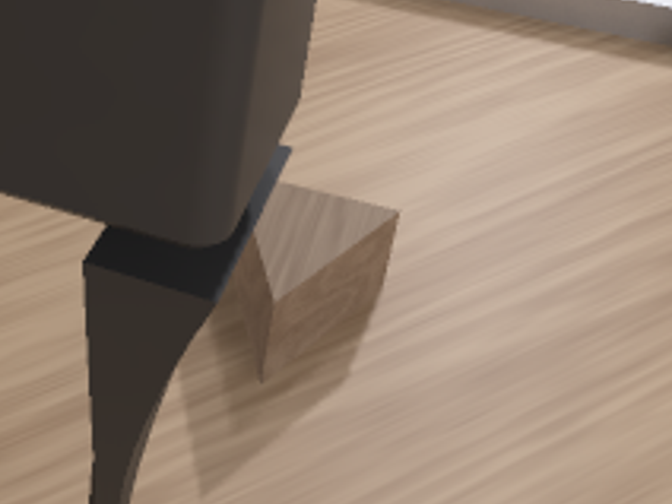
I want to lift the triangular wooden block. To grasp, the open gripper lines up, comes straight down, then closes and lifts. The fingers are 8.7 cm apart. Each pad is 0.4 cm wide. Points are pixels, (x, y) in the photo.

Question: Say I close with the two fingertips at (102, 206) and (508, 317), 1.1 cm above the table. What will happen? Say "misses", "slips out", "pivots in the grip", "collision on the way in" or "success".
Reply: success
